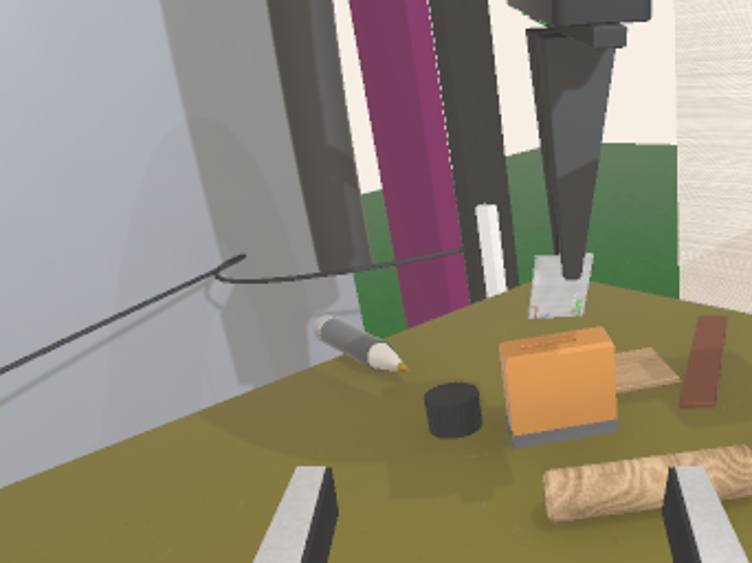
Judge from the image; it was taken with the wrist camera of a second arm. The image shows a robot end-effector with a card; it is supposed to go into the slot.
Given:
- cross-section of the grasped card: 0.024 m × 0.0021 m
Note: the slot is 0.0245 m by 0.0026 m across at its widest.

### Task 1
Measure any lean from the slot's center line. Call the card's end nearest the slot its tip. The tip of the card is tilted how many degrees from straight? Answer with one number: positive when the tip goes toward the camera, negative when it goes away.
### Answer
-15°

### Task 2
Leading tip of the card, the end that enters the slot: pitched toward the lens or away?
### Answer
Away

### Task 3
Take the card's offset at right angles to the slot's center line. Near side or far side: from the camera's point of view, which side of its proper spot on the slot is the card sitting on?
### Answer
Far side

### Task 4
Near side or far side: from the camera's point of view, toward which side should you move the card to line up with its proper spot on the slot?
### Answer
Near side

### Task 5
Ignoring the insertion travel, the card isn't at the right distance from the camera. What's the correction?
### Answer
Bring it closer to the camera.

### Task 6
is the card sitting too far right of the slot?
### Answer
yes

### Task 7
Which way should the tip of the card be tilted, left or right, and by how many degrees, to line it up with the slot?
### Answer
Right, 10 degrees

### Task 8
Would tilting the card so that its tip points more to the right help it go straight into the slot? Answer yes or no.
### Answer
yes

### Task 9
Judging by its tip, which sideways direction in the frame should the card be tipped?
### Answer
Right
